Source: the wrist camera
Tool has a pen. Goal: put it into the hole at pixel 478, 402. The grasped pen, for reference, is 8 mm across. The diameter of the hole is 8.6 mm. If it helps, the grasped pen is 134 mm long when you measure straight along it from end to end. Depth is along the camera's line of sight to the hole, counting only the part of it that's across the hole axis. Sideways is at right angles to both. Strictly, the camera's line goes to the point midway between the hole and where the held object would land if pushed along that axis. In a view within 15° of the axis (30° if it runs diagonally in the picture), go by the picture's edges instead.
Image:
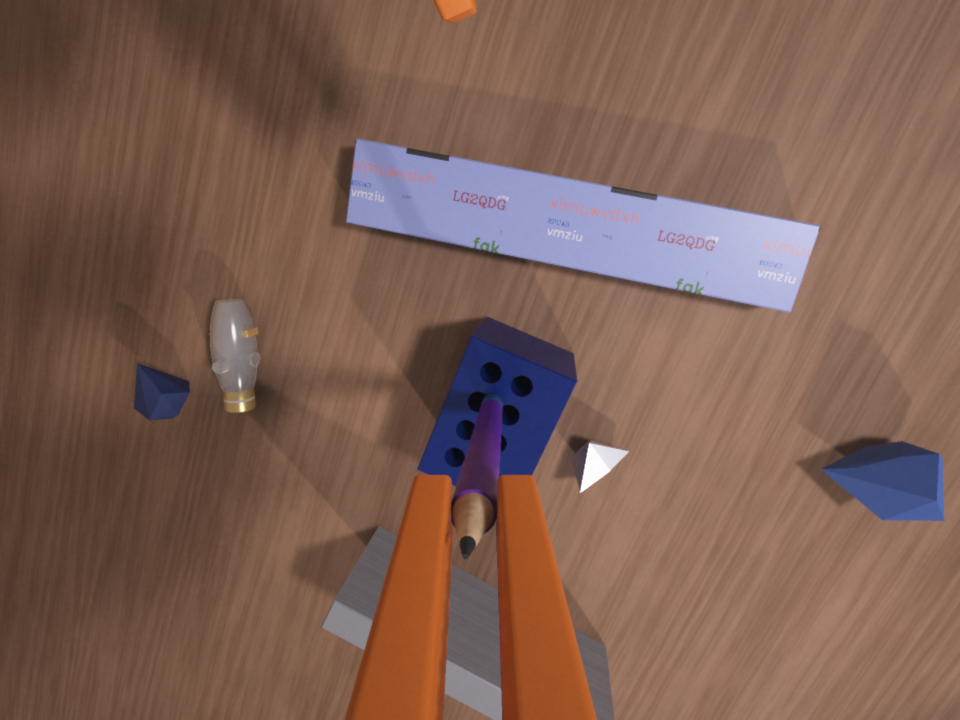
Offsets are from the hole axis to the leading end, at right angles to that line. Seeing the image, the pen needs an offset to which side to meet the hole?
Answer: The left

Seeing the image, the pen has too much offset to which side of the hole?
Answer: The right

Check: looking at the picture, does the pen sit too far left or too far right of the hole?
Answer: Too far right

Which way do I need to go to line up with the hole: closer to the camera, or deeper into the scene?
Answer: Deeper into the scene.

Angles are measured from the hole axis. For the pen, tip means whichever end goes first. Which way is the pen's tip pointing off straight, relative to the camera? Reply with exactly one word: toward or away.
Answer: away

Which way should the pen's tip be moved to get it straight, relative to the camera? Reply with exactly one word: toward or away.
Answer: toward
